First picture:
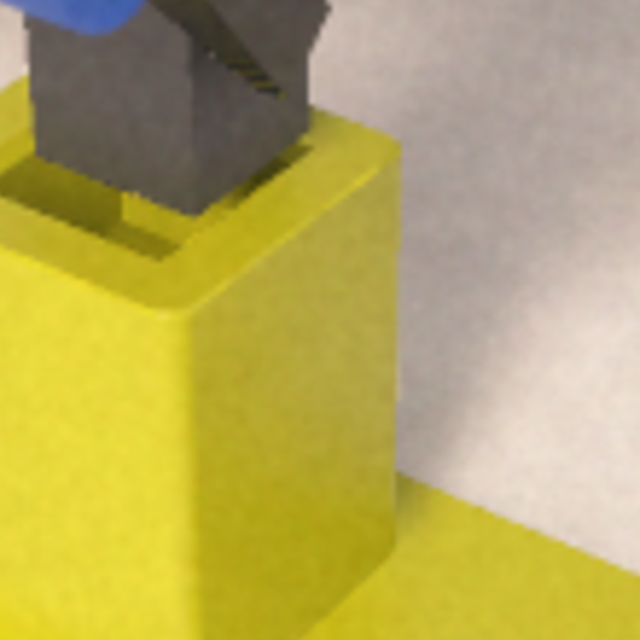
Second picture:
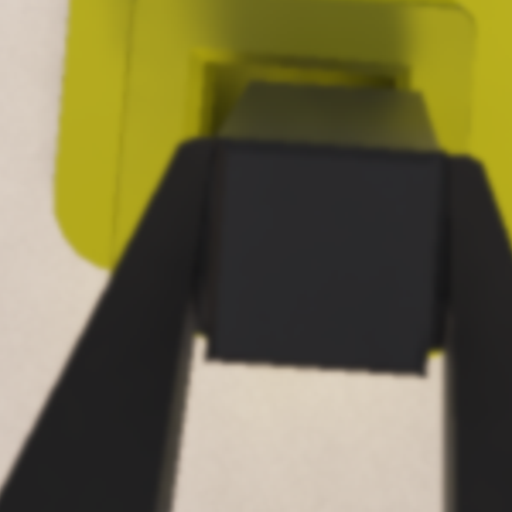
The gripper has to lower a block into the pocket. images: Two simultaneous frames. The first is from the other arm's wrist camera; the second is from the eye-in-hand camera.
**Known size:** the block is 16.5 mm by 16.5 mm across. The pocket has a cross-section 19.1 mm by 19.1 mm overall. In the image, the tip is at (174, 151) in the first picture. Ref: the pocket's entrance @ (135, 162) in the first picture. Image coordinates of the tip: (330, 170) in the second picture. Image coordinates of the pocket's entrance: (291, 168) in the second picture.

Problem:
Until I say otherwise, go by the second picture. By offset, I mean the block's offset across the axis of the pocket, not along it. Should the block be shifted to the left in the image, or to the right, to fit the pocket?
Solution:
It should be shifted to the left.

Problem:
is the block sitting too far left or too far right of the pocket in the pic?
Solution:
too far right
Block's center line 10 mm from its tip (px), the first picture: (169, 49)
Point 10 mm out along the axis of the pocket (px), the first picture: (131, 60)
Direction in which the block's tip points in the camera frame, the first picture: [-0.07, 0.76, 0.64]
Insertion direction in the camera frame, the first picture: [-0.08, 0.77, 0.63]
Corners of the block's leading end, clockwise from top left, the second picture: (259, 88), (412, 98), (403, 253), (249, 242)
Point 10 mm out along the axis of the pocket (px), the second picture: (287, 187)
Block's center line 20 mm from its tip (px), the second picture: (326, 215)
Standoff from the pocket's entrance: 2.2 mm
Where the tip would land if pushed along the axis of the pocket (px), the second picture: (331, 166)
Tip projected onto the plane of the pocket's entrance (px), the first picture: (175, 174)
